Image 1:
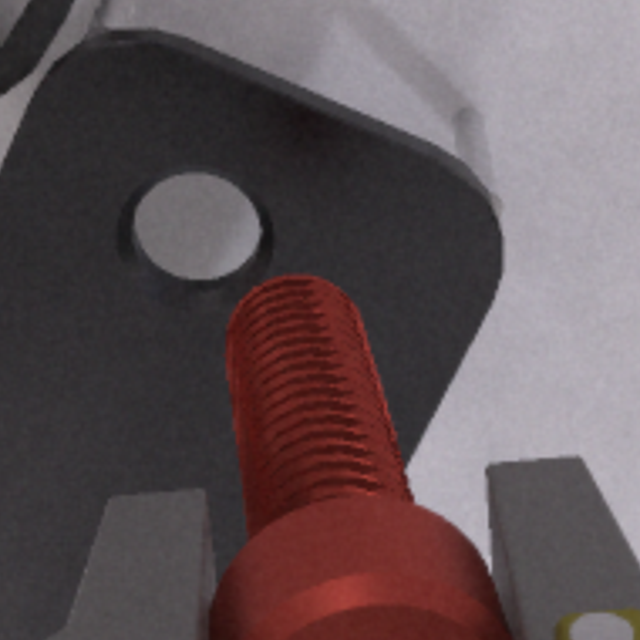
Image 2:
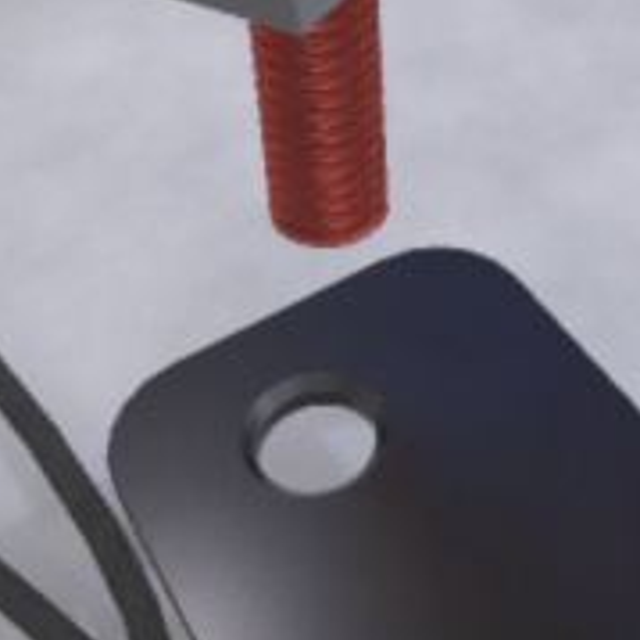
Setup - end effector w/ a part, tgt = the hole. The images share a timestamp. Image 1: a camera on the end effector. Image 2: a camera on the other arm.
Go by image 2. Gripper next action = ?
Tilt the part's rear end 5 degrees to the left and 5 degrees nearer to the camera, pivoting on its tip. Move the part 8.0 mm to the left and 11.4 mm nearer to the camera. Then guide it straight in.
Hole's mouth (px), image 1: (195, 239)
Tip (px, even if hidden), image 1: (293, 334)
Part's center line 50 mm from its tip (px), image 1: (353, 625)
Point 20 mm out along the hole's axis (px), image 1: (181, 314)
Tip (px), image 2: (329, 212)
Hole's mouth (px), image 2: (313, 431)
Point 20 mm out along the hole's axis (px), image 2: (291, 338)
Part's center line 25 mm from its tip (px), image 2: (316, 46)
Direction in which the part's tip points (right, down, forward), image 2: [0.02, 0.79, 0.61]
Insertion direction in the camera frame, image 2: [0.09, 0.72, 0.69]
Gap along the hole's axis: 29.6 mm
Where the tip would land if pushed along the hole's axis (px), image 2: (356, 357)
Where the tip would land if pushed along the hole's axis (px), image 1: (299, 220)
